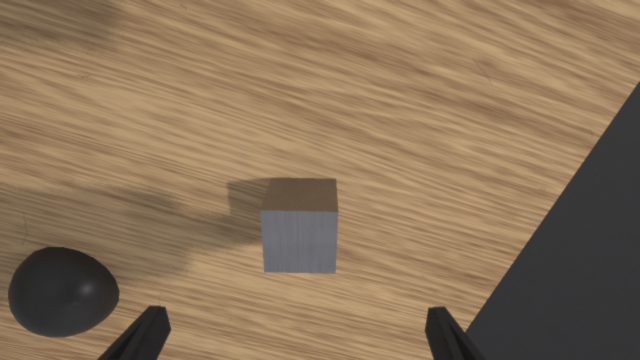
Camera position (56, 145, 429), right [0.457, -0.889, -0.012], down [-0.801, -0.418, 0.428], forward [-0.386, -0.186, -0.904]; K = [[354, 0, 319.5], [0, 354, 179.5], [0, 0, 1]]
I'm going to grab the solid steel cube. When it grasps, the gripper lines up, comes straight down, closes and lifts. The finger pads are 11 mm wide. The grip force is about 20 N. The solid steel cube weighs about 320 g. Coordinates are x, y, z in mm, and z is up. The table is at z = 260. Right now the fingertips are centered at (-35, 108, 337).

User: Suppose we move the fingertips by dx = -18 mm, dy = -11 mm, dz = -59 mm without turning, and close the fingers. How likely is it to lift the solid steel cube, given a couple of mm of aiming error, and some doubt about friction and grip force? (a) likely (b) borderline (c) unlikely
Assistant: b

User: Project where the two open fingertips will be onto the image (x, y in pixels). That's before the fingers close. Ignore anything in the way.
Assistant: (223, 259) and (395, 260)

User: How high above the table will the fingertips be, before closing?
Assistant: 18 mm

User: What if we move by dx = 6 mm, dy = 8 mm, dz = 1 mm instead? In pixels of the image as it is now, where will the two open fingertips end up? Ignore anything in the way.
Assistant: (150, 298) and (416, 299)

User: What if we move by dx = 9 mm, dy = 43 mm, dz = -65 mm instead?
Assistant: (142, 171) and (328, 171)
